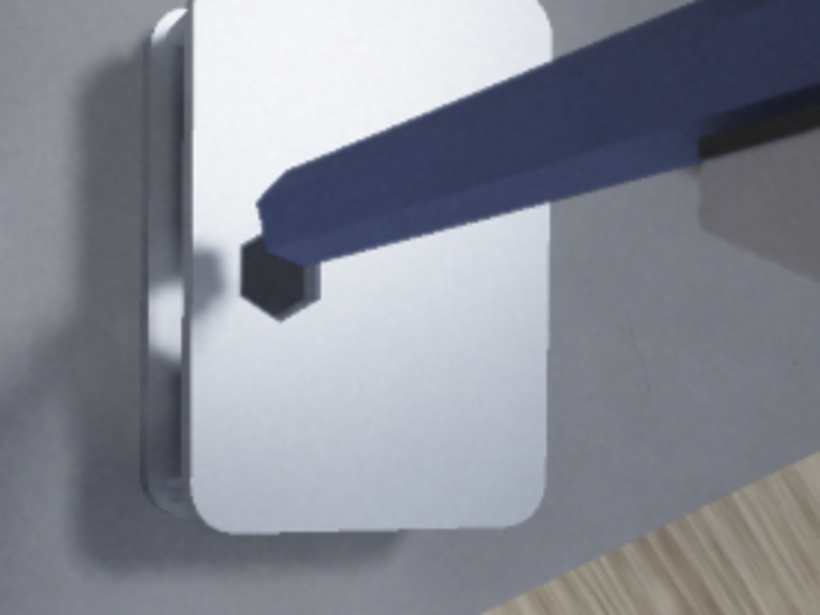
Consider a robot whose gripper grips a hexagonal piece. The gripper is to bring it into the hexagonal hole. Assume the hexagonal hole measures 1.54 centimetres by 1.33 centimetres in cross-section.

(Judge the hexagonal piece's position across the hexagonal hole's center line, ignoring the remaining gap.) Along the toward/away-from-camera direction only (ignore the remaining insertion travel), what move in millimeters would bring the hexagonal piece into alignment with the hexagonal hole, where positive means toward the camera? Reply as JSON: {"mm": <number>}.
{"mm": -5}
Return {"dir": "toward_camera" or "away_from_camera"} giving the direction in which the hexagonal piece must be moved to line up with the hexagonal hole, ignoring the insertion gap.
{"dir": "away_from_camera"}
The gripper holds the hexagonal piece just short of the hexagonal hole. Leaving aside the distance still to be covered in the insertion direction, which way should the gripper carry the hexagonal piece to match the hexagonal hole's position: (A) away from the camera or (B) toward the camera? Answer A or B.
A
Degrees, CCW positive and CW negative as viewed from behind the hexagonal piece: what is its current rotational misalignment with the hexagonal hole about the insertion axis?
14°
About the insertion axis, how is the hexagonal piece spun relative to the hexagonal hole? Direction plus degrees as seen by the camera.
CCW 14°
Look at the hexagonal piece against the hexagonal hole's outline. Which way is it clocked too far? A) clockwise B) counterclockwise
B
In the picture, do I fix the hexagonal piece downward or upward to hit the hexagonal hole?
Fix it downward in the picture.
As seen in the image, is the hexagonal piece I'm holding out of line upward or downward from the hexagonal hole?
upward
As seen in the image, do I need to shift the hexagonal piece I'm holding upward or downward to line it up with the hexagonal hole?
downward
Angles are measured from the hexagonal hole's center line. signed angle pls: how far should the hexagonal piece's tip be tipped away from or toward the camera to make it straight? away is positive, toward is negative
+10°
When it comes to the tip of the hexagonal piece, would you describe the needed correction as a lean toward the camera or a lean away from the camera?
Away
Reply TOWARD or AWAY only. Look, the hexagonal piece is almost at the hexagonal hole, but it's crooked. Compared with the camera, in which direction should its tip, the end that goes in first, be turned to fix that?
AWAY
